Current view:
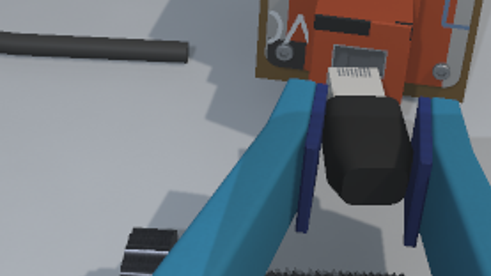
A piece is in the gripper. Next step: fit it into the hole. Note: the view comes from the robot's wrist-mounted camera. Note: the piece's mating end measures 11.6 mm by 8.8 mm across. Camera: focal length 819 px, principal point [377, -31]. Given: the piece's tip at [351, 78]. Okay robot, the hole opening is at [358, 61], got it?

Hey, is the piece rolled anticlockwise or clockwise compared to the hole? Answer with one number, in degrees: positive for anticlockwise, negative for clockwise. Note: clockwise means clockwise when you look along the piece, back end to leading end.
-0.6
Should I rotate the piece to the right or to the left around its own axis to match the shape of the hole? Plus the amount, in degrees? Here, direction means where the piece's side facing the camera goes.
left, 0.6°
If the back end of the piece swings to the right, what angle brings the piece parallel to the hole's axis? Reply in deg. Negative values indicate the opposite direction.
-11.1
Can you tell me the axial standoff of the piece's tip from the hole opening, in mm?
6.6 mm
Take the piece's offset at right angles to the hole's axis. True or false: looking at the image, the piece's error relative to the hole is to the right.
False
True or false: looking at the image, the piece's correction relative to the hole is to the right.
True
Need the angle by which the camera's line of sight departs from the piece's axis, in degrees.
34.9°
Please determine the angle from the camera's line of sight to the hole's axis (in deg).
31.7°
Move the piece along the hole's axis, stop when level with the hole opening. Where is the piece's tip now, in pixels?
[353, 63]
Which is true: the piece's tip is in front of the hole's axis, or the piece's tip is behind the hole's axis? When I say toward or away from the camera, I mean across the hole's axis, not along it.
behind
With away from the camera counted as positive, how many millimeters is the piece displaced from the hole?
0.8 mm
